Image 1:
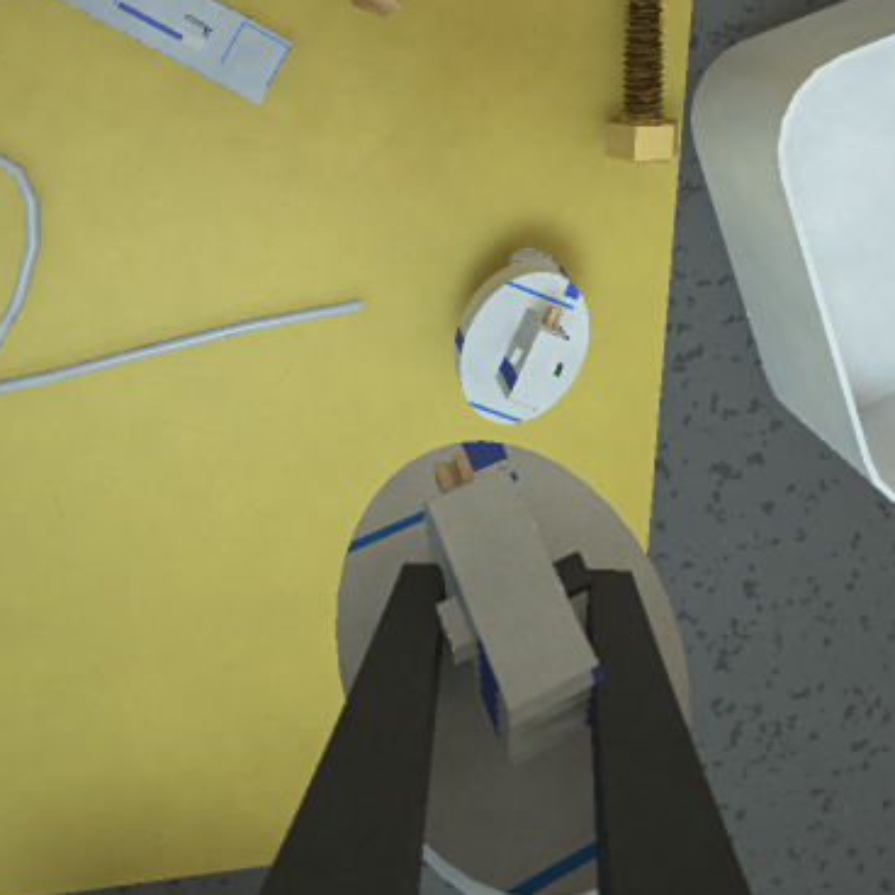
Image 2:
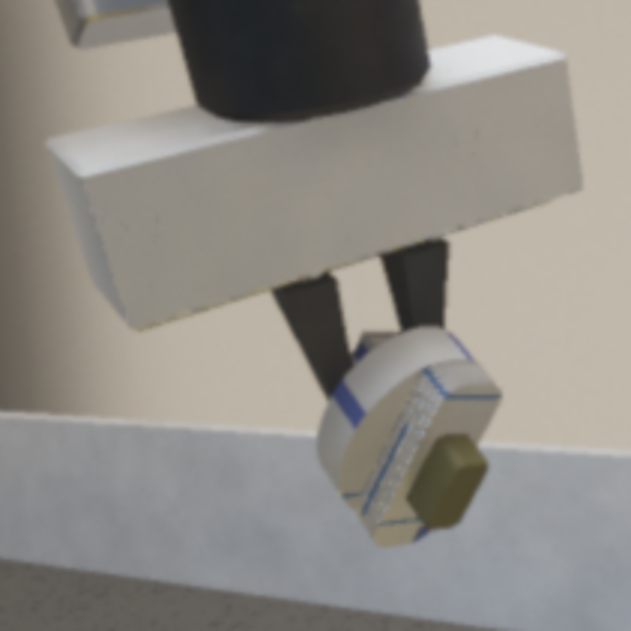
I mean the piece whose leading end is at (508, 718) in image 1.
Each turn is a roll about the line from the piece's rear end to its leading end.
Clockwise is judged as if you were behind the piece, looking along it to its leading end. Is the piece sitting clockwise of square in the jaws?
no
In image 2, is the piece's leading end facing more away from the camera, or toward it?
toward
